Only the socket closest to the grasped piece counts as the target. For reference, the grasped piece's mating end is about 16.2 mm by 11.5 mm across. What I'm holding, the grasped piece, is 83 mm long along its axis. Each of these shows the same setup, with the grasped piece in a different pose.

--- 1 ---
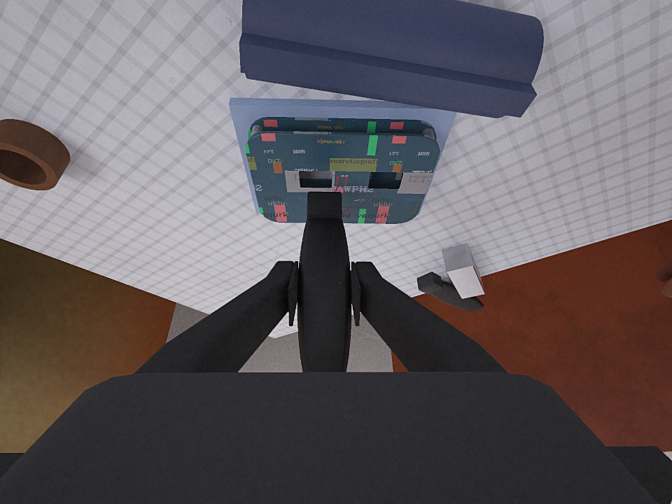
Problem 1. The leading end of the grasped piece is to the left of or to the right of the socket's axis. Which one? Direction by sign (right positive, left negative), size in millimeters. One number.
4.5
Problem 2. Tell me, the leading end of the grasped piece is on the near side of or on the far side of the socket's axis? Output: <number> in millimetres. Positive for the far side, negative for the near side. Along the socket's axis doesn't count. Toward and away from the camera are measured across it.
0.1
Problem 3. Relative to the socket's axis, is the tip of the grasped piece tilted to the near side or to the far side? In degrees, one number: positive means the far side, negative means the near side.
-7
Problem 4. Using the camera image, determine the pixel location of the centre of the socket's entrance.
(315, 179)
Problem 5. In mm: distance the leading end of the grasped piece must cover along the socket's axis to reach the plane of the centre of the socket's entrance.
12.2 mm

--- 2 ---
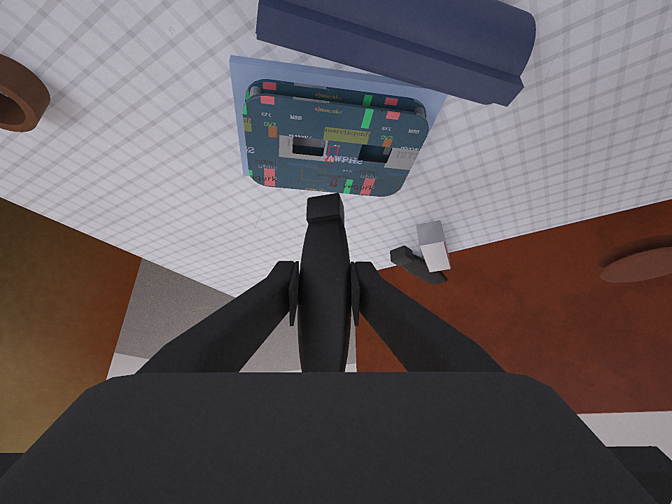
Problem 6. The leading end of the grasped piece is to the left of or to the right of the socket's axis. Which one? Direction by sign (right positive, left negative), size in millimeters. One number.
9.5
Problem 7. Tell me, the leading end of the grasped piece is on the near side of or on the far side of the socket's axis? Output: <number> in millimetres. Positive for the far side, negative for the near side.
6.4
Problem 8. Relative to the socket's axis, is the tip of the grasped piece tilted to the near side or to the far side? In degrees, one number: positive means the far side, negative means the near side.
2
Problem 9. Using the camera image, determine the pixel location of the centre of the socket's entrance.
(308, 147)
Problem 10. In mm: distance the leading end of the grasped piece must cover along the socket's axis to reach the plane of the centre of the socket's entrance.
30.2 mm

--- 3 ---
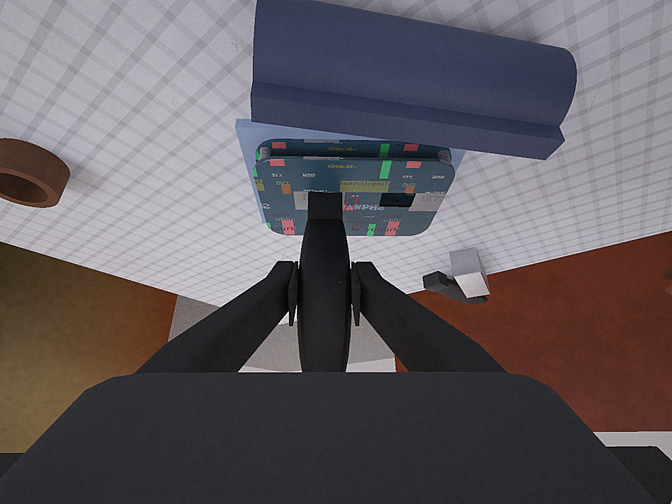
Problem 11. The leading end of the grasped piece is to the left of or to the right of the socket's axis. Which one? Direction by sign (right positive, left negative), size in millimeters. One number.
0.0
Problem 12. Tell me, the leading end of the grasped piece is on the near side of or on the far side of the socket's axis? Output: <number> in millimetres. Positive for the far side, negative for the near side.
0.0
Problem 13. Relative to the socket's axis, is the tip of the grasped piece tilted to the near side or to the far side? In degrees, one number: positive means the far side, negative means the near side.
0
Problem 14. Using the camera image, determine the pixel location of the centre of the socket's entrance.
(325, 199)
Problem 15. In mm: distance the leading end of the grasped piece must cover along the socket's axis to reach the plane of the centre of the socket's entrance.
0.2 mm

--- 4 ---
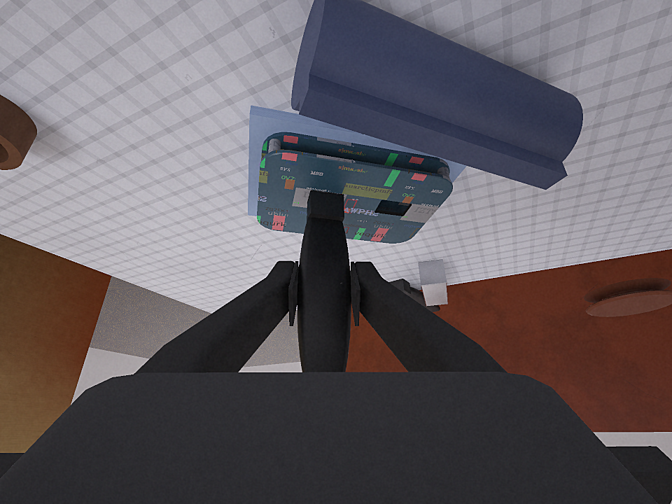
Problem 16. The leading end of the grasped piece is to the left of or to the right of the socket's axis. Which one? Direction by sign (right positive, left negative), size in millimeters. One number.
0.0
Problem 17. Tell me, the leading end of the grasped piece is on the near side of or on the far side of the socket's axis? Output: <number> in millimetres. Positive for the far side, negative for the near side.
0.0
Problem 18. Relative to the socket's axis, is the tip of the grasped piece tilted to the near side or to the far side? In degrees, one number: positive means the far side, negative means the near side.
0
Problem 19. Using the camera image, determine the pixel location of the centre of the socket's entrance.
(325, 199)
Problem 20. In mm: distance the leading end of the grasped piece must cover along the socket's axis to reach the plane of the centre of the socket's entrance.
0.2 mm

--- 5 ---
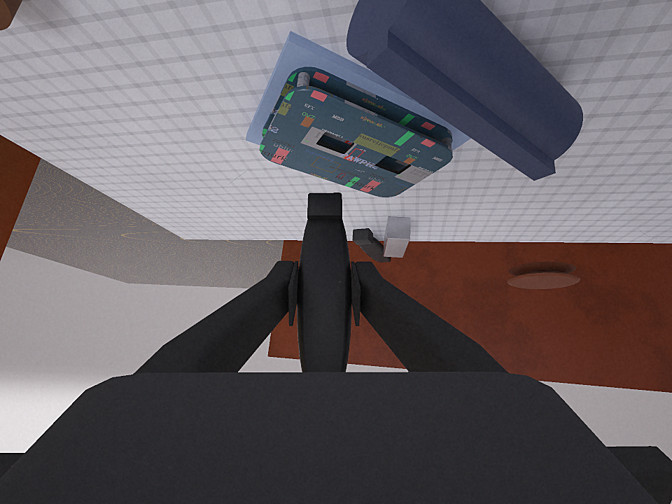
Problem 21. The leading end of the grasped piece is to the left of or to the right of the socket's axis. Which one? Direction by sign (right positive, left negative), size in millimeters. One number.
-2.1
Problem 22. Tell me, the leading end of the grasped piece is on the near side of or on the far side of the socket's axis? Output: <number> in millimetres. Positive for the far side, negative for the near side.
4.6
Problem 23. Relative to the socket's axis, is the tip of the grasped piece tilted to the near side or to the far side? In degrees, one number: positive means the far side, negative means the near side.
10
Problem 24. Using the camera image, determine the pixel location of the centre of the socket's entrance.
(335, 143)
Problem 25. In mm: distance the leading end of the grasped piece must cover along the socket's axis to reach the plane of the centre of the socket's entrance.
29.1 mm

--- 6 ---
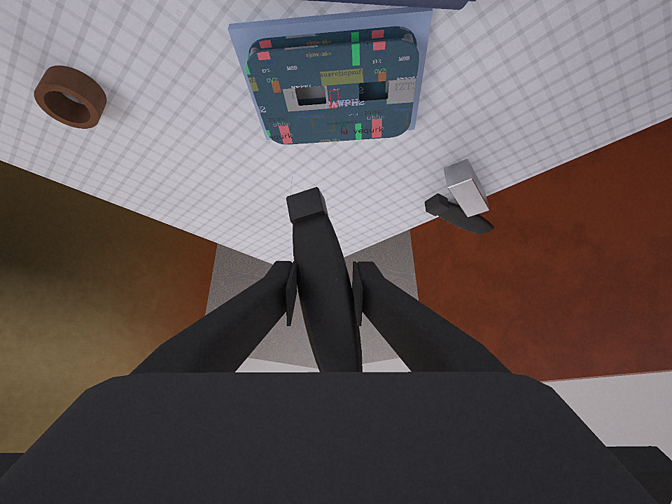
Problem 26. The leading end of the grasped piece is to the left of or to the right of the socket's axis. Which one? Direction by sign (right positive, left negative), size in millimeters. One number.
-0.9
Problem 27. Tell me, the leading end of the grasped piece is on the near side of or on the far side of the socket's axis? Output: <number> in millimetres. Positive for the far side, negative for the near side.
1.6
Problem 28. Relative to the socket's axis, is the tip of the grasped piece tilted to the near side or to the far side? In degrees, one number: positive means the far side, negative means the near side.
-5
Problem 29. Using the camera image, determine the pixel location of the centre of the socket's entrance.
(311, 96)
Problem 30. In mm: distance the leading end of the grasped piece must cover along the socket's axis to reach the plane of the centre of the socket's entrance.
69.3 mm

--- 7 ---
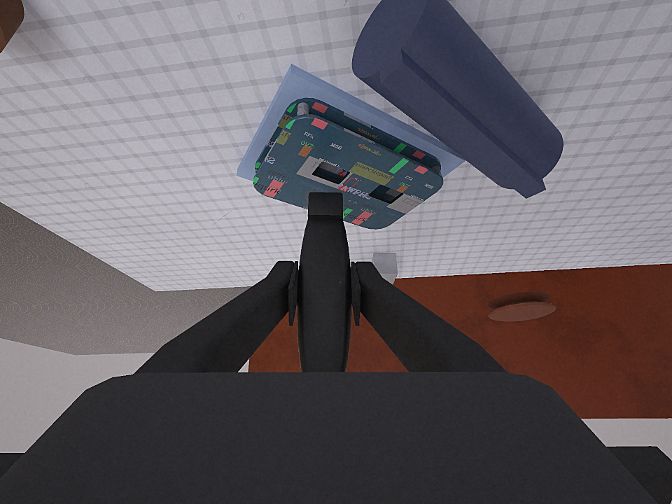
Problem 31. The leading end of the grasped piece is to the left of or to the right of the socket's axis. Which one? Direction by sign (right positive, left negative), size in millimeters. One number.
-2.5
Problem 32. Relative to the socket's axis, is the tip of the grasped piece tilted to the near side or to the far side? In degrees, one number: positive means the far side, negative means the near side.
0
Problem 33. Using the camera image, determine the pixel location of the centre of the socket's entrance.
(330, 173)
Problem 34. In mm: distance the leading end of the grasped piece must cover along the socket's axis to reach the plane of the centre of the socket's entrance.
15.9 mm

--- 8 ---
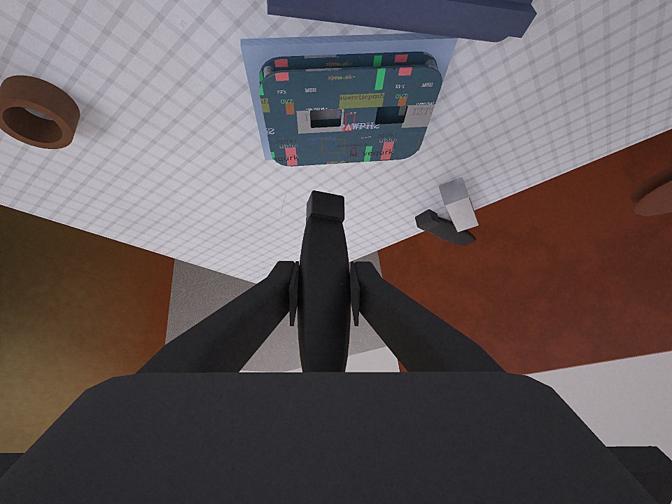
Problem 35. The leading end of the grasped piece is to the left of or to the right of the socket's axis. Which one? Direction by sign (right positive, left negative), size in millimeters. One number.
-5.4
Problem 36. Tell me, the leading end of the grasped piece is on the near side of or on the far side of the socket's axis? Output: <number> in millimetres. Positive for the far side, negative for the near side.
7.4
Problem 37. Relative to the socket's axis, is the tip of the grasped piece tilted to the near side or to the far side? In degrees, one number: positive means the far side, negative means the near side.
1
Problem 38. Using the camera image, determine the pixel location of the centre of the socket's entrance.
(325, 118)
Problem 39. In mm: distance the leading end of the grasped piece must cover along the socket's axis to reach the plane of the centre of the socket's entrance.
46.4 mm
